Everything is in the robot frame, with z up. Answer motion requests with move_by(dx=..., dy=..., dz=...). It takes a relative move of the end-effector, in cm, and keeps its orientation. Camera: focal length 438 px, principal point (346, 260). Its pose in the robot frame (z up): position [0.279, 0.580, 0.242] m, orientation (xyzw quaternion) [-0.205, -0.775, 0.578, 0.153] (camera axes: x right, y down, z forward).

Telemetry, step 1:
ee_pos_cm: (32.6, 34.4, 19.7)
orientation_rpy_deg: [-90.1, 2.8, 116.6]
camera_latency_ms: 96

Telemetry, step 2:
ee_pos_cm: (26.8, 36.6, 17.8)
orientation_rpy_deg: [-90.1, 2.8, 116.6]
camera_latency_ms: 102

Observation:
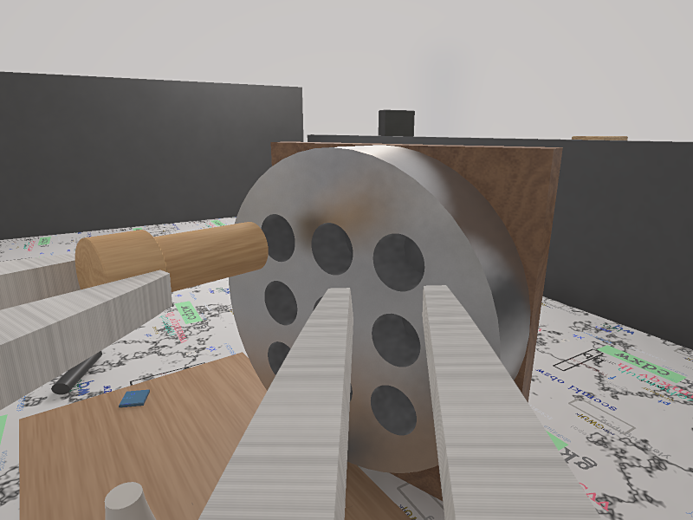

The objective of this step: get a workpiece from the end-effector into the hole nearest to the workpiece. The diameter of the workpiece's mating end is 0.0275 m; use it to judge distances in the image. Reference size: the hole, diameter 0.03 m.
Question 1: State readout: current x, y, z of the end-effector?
(26.8, 36.6, 17.8)

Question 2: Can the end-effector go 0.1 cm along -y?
move_by(dx=0.0, dy=-0.1, dz=0.0)

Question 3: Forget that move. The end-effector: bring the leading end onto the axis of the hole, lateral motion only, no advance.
move_by(dx=0.3, dy=-0.6, dz=-0.1)

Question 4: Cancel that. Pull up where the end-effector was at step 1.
(32.6, 34.4, 19.7)
